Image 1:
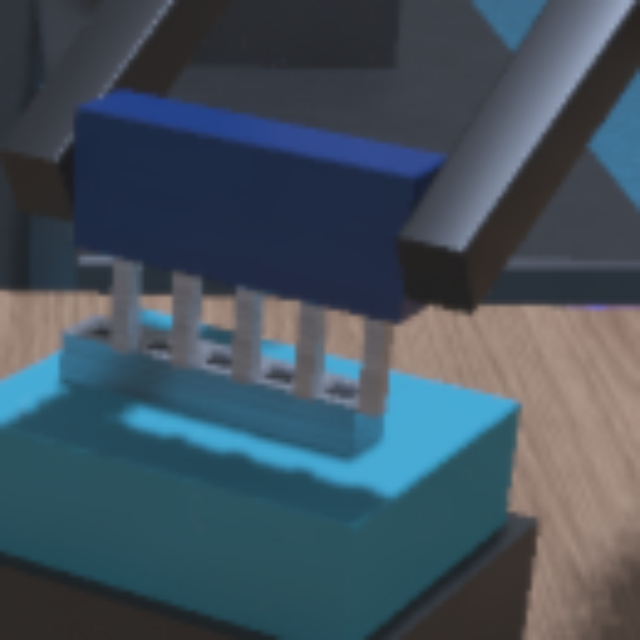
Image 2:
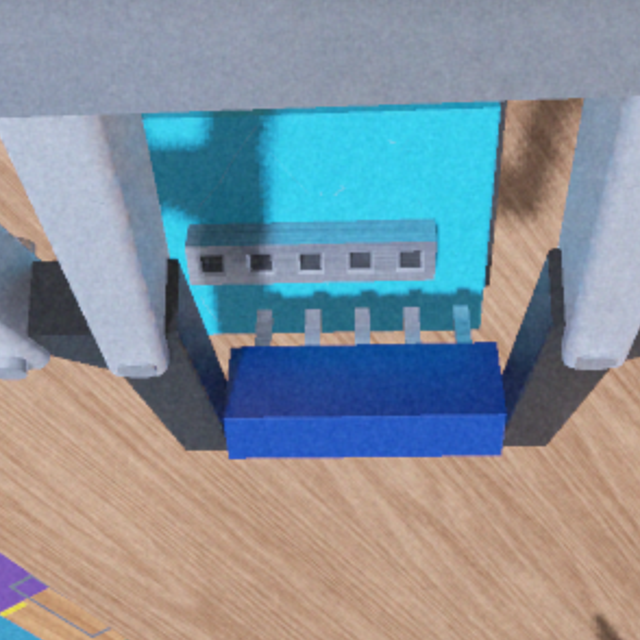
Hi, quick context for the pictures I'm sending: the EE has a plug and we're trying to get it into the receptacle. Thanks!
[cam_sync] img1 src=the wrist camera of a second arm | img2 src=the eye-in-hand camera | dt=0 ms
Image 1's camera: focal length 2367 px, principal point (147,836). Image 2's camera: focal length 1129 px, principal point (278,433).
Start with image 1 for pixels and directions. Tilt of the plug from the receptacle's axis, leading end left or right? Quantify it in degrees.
0°
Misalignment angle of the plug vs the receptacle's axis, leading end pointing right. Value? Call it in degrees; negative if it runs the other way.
0
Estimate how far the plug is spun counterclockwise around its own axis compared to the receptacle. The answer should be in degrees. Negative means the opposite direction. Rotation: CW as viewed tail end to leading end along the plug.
0
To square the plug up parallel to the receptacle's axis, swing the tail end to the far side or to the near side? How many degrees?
0°
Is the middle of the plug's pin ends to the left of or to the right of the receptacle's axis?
right
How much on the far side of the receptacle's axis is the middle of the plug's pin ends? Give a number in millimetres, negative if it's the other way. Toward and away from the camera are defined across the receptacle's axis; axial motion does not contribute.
-11.7
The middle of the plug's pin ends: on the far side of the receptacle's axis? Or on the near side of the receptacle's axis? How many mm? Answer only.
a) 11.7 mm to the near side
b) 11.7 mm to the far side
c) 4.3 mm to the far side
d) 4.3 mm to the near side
a
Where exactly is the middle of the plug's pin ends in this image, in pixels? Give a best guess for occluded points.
(244,379)
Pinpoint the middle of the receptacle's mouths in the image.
(220,358)
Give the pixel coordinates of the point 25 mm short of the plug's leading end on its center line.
(258,158)
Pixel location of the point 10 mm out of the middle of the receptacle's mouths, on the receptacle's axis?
(225,276)
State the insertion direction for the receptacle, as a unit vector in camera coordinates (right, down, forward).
[-0.04, 0.84, 0.53]
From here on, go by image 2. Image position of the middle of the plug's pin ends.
(362,313)
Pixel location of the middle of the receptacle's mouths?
(310,263)
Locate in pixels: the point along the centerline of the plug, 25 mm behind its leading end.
(363,424)
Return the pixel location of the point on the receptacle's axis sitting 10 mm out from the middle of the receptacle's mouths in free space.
(309,304)
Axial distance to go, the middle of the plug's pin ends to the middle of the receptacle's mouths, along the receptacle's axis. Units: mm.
2.2 mm
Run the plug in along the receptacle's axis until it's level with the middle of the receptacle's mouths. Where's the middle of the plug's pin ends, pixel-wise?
(362,304)
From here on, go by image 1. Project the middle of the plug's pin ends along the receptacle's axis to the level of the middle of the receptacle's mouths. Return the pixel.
(243,397)
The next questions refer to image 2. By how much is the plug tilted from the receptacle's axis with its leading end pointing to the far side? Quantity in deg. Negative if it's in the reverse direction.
0
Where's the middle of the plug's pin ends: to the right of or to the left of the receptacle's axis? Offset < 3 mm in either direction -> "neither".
right
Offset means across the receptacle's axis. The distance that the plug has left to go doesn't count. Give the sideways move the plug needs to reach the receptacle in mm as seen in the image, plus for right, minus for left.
-8.5 mm
